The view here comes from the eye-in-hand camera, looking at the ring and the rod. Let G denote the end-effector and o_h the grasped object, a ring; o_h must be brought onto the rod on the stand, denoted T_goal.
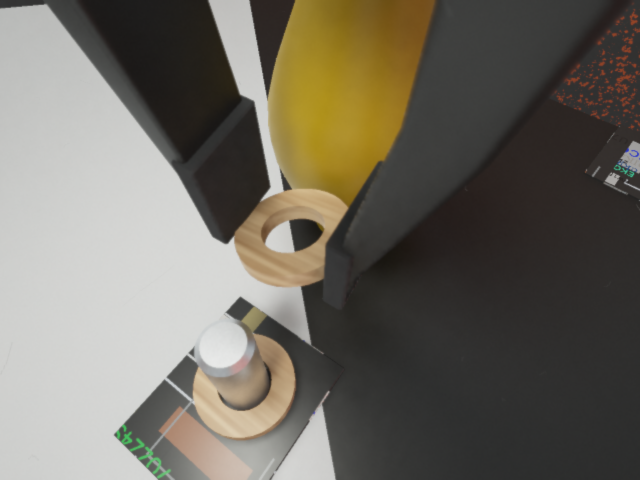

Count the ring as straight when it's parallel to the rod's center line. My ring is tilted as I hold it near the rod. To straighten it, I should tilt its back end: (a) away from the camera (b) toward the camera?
b
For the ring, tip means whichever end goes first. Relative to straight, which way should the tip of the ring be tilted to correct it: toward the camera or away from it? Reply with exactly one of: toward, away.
away
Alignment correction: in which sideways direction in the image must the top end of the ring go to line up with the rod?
Right
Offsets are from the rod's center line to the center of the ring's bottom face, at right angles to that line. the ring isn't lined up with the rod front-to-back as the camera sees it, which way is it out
back, away from the camera
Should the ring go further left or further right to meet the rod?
left
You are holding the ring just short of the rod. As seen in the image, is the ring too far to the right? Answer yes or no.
Yes
